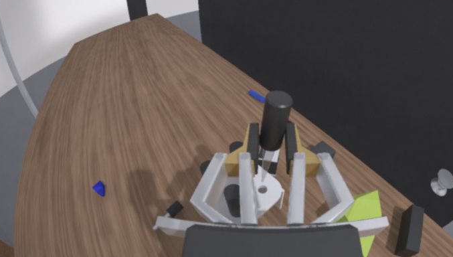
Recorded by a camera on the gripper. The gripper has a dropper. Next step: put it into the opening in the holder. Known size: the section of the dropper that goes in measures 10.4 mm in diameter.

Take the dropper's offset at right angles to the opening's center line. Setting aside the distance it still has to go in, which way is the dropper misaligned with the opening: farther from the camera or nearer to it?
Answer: Nearer

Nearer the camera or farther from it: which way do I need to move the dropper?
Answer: Farther from it.

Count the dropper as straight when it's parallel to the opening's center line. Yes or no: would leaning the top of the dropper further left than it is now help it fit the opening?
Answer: yes
